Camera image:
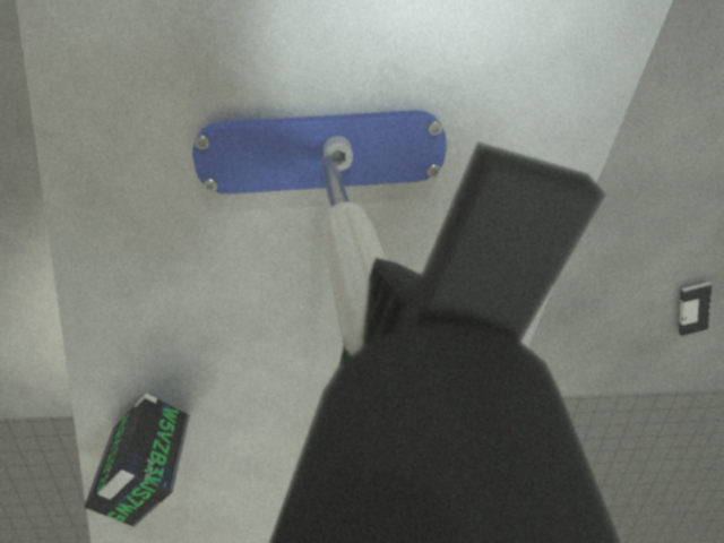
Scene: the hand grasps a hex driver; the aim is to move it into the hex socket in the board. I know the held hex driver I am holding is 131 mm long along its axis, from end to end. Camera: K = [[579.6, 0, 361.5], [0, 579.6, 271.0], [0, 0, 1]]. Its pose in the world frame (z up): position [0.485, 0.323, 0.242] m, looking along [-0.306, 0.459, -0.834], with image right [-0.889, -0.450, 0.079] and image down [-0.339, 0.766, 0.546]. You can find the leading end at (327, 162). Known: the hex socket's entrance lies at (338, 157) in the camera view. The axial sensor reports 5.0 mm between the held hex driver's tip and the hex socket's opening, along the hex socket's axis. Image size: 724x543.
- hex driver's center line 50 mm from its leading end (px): (340, 205)
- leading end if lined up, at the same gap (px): (338, 162)
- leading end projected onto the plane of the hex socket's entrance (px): (327, 158)

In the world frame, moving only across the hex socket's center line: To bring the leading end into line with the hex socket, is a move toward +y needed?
no

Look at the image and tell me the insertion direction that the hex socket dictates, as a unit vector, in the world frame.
[0.00, 0.00, -1.00]

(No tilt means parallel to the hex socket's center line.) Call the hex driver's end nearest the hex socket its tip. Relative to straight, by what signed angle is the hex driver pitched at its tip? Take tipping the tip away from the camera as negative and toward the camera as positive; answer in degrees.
-6.0°

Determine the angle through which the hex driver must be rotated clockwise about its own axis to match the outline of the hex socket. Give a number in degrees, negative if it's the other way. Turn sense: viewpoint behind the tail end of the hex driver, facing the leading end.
-18.4

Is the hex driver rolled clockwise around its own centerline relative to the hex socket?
yes

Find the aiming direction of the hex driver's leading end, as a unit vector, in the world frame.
[0.00, 0.12, -0.99]

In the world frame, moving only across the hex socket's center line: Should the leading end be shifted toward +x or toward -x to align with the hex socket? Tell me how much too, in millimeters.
-x, 4.0 mm

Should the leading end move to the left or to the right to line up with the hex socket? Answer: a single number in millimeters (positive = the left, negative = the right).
-4.4

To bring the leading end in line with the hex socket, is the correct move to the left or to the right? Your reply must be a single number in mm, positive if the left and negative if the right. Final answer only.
-4.4
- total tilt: 7.0°
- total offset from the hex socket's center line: 4.4 mm
